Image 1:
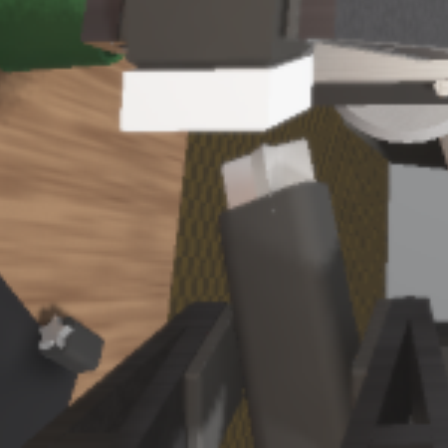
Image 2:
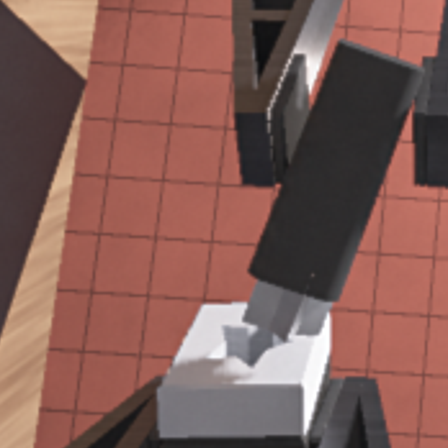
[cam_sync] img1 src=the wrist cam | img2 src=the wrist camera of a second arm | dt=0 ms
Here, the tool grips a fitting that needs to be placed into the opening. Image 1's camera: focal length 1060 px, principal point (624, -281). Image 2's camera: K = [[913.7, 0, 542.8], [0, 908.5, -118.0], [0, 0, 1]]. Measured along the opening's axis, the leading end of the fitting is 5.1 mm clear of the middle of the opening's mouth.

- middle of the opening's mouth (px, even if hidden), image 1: (221, 119)
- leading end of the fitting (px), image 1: (265, 154)
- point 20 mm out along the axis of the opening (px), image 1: (210, 283)
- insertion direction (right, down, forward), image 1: [-0.01, -0.98, 0.20]
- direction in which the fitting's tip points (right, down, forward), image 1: [-0.34, -0.82, 0.47]
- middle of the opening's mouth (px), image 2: (249, 341)
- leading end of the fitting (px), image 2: (278, 324)
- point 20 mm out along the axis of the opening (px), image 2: (246, 204)
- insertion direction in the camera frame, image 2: [-0.02, 0.99, 0.15]
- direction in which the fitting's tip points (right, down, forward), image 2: [-0.34, 0.93, -0.17]
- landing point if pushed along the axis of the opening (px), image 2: (279, 359)
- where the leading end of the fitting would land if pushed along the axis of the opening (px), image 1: (267, 114)

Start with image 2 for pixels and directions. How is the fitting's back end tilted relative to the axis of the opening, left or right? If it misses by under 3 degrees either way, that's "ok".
right

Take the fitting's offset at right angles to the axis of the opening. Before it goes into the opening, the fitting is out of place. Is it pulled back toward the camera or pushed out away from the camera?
Pulled back

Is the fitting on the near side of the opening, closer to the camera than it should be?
Yes

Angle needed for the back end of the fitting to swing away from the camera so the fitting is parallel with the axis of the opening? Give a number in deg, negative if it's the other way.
-12

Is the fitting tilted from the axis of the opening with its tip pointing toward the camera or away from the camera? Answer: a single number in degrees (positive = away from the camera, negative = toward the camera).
-12

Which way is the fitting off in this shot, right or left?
It's off to the right.

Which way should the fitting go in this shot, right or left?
It should go left.

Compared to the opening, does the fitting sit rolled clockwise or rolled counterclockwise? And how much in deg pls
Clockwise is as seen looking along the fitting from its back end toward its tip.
counterclockwise, 2 degrees
